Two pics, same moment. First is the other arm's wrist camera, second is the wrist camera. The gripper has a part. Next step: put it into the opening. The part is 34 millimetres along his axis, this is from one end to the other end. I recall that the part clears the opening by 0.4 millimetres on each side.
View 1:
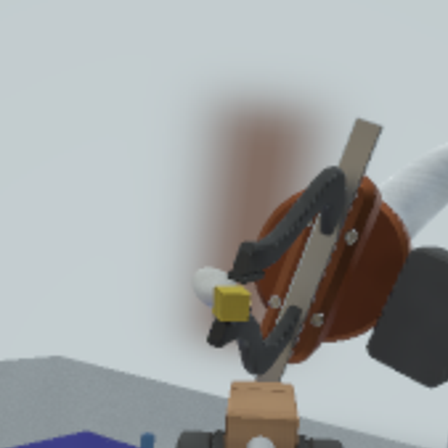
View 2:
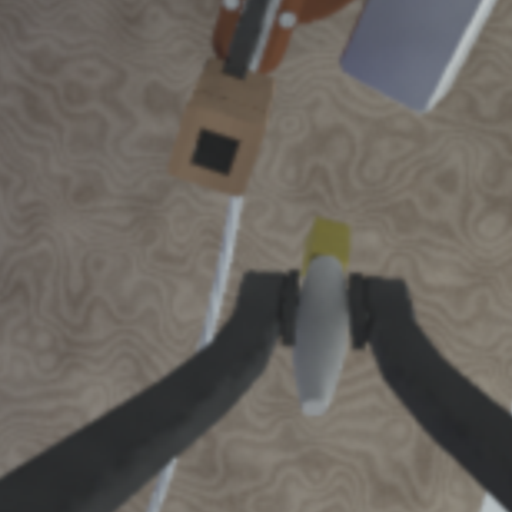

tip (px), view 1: (235, 308)
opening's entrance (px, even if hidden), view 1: (260, 411)
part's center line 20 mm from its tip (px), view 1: (215, 288)
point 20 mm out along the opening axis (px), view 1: (260, 387)
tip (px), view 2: (327, 231)
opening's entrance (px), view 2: (215, 152)
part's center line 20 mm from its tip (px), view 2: (320, 326)
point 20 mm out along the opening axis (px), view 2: (195, 209)
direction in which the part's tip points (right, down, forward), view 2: [0.14, -0.74, 0.66]
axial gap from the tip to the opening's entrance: 1.8 mm
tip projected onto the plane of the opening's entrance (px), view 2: (328, 226)
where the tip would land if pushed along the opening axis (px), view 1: (235, 309)
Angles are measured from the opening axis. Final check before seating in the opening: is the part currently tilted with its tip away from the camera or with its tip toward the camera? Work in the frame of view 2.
It is tilted with its tip 17° toward the camera.
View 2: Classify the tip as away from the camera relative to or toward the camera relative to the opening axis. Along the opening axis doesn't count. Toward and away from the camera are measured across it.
away
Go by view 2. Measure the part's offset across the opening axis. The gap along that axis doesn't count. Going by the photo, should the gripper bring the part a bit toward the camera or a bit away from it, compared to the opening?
A bit toward the camera, 9.9 mm.
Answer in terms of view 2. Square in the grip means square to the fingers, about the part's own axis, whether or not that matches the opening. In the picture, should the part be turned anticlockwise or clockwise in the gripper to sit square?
anticlockwise
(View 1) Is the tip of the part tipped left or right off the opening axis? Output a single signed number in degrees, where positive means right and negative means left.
16
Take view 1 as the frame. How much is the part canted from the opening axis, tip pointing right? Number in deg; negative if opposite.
16
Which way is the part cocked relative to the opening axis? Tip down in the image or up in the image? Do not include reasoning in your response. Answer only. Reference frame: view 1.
down
